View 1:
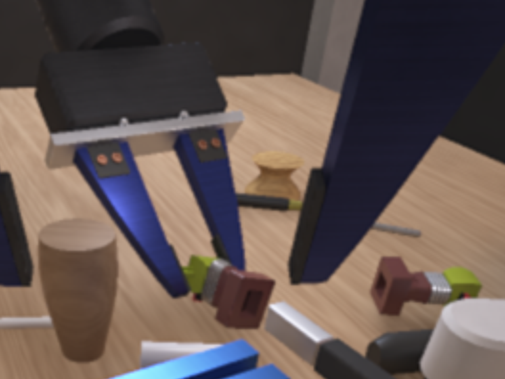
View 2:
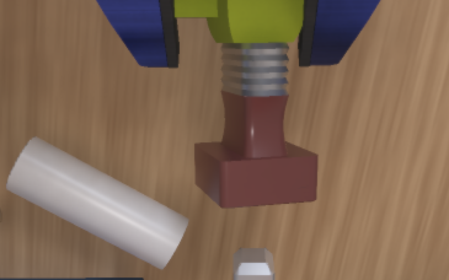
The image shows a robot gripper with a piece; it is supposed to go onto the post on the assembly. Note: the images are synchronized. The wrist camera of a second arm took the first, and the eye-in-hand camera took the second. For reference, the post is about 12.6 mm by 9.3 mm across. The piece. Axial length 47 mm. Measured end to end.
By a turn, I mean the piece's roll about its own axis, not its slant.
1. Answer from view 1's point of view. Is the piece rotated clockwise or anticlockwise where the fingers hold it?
Clockwise
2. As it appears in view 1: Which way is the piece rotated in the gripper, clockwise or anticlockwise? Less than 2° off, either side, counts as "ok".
Clockwise
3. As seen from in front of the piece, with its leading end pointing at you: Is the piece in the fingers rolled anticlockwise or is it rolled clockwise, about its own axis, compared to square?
Clockwise
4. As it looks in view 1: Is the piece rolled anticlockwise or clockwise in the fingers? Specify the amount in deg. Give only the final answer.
Clockwise, 17°
